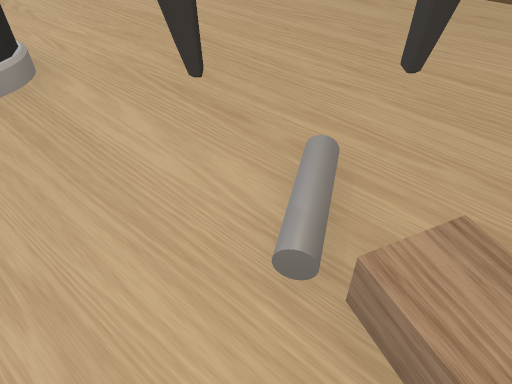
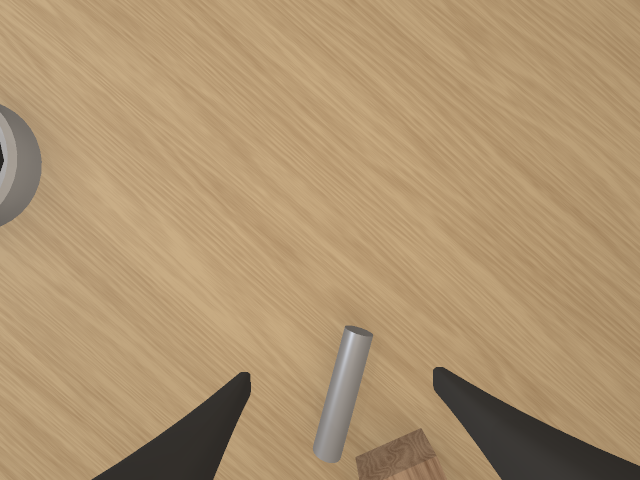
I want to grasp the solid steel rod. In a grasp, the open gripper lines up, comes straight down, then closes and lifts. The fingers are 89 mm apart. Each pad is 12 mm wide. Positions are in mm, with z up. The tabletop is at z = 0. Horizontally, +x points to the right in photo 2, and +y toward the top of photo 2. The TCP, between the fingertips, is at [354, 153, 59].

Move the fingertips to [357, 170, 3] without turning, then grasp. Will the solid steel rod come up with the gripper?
No.

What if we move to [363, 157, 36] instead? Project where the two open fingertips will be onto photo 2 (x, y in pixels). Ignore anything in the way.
[276, 357] and [433, 353]

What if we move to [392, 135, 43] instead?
[326, 402] and [491, 398]

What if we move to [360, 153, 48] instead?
[267, 373] and [437, 369]

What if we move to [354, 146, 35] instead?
[260, 376] and [416, 372]

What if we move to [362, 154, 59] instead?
[267, 381] and [450, 376]
